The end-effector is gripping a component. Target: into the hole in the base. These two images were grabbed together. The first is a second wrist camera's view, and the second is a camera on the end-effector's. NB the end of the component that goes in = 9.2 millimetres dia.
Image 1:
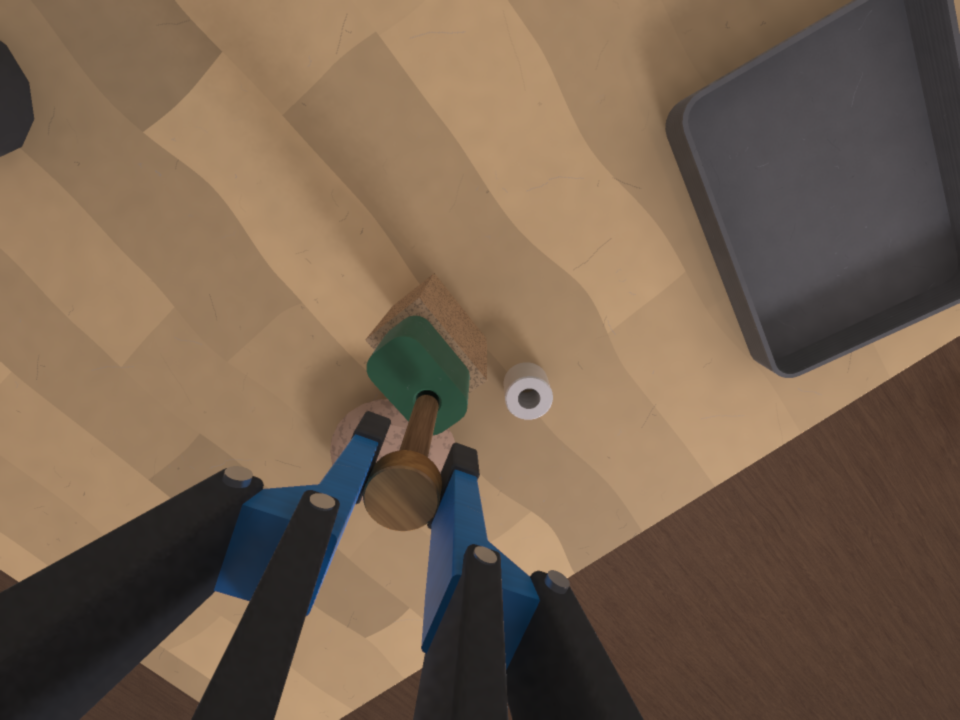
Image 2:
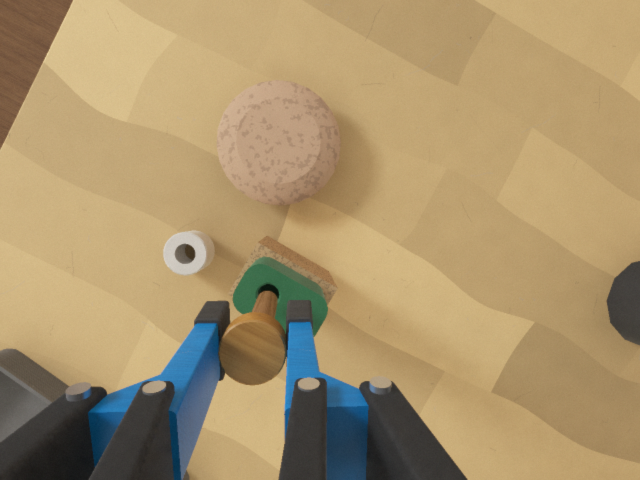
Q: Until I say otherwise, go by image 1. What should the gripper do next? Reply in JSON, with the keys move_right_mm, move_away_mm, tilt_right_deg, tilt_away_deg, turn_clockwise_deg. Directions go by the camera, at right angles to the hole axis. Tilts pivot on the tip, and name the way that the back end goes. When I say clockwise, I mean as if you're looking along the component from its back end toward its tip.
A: {"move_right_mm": -0.1, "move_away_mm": 1.4, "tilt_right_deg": 0, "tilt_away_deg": 2, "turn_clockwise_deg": 0}
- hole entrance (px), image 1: (427, 402)
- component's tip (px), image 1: (426, 406)
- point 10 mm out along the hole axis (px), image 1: (424, 413)
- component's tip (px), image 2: (267, 301)
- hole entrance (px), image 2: (268, 295)
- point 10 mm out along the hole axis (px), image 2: (266, 299)
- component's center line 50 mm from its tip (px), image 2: (256, 340)
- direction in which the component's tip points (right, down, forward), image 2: [-0.06, -0.10, 0.99]
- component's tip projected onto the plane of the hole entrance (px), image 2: (268, 298)
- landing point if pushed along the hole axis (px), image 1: (428, 399)
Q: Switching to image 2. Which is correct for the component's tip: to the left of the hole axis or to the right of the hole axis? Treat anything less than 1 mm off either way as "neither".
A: neither
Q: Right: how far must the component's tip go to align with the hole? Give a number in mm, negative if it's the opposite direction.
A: 0.0
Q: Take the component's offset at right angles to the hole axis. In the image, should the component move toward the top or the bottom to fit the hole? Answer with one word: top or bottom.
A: top
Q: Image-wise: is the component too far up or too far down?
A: Too far down
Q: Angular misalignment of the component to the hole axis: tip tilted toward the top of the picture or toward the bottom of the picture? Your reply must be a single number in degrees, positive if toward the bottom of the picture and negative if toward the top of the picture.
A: -2
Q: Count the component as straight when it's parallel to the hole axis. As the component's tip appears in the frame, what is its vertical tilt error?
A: Tip tilted up
